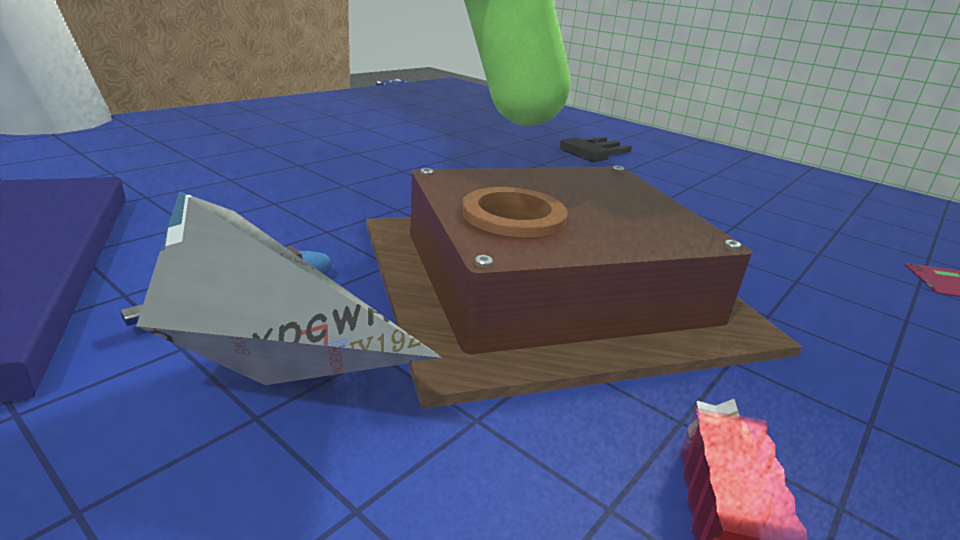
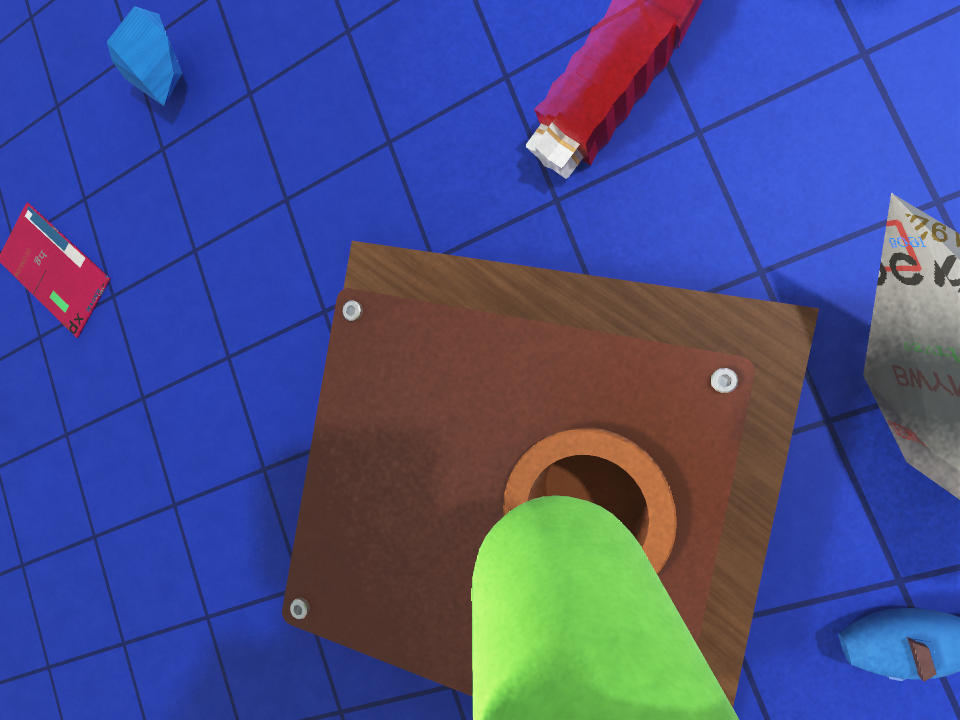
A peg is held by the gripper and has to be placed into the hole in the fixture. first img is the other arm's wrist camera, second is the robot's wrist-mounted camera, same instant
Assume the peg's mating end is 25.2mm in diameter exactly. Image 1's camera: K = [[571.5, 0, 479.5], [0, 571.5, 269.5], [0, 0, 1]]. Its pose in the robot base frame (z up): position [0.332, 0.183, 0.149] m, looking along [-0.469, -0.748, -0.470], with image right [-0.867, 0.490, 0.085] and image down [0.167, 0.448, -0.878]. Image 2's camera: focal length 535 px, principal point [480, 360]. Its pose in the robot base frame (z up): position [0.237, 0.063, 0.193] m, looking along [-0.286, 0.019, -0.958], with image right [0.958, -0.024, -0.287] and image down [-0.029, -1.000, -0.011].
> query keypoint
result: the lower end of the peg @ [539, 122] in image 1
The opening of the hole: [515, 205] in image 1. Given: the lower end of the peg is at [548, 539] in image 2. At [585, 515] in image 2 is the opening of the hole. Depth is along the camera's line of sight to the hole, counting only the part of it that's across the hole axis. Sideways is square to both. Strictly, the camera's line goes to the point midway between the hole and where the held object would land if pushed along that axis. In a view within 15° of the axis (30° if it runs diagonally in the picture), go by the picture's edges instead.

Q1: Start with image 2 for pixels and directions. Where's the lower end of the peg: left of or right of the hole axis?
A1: left
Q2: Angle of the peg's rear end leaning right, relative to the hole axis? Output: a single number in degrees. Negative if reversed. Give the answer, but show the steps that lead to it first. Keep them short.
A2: Tip at [548, 539]
30 mm back along its center line: [588, 690]
If it were straight, that would be at [503, 625]
The difference has a component of 106.2 px right
At about 9.74 px/mm, that's 106.2 / 9.74 = 10.9 mm
Its rear end leans asin(10.9 / 30) = 21° that way, so its tip points left
Final answer: 21
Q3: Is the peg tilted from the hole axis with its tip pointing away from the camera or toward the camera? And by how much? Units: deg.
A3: toward, 6°
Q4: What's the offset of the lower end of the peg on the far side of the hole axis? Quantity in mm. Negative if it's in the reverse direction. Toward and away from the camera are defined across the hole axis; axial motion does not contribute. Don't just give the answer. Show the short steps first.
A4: Image 2: tip at [548, 539], hole at [585, 515]
Image 1: tip at [539, 122], hole at [515, 205]
Let g be the gap along the axis, d the offset away from image 2's camera, and s the offset to the right in image 2
s ≈ -4.3 mm
In image 2 it looks 6.0 mm out along the axis: 0.28 g + 0.96 d + 0.06 s = 6.0
In image 1 it looks 26.9 mm out along the axis: 0.93 g + 0.36 d - 0.07 s = 26.9
Solving: g = 29.4 mm, d = -2.1 mm
Final answer: -2.1
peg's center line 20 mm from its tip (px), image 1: [523, 59]
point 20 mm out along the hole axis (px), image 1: [521, 148]
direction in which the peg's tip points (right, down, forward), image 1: [0.29, 0.87, 0.40]
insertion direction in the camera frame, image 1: [-0.08, 0.88, 0.47]
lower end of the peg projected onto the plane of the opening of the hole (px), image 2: [570, 497]
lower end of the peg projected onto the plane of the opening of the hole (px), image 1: [528, 207]
